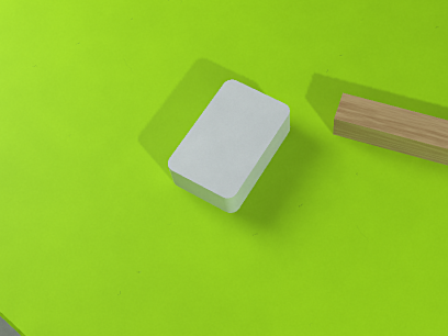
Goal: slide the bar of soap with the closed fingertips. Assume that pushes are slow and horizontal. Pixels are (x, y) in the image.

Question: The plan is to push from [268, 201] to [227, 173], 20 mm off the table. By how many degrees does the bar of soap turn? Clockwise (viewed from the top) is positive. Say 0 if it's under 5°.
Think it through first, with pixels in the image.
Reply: In the image, it goes mostly left.
The center of mass is at [231, 144]. Projected to the push's height, it's at [230, 139].
The push's line passes below the center of mass.
Pushing left, below the center of mass, turns it clockwise.
Answer: 17
